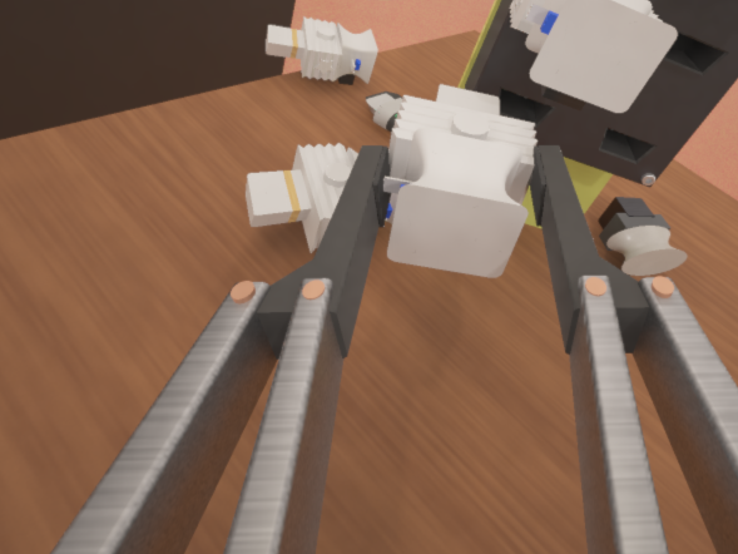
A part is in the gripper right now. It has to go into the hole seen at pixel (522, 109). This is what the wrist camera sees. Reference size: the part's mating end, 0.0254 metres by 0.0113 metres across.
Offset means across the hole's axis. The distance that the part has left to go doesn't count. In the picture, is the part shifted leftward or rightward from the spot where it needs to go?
It's shifted leftward.
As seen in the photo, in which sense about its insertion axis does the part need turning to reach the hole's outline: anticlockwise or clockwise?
clockwise
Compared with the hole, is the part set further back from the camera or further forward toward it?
Further forward
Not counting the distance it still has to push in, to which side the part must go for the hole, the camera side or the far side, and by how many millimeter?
To the far side, 11.6 mm.
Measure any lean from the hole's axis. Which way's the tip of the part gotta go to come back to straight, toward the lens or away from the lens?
Away
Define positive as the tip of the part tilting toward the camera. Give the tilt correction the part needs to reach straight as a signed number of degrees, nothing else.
-2
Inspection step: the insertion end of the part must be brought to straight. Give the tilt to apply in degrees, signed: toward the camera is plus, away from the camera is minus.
-2°
